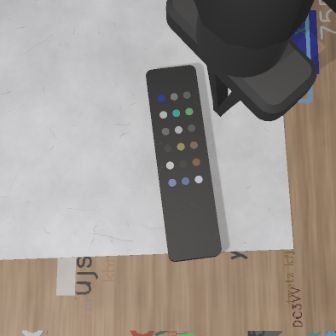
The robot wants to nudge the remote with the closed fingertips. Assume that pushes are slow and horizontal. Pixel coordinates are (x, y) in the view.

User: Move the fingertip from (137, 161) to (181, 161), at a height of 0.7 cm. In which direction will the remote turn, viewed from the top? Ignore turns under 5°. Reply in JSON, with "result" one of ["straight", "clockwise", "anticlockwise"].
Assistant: {"result": "straight"}
